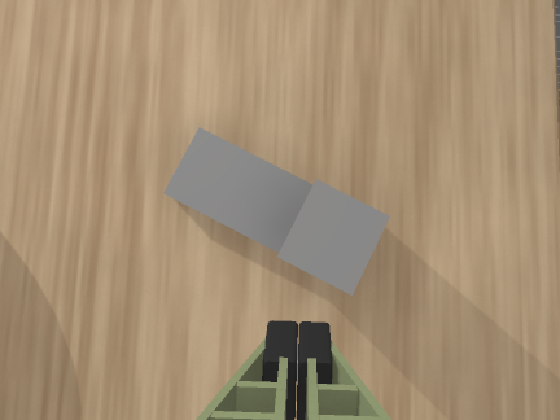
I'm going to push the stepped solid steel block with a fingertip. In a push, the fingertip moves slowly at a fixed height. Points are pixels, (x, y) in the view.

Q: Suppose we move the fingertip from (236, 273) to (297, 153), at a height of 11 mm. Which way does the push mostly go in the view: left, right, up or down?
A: up

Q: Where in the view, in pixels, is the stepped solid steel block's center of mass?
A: (297, 219)

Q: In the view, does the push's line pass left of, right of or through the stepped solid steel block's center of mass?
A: Left of it

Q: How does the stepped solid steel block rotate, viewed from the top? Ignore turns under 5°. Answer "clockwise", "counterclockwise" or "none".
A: clockwise
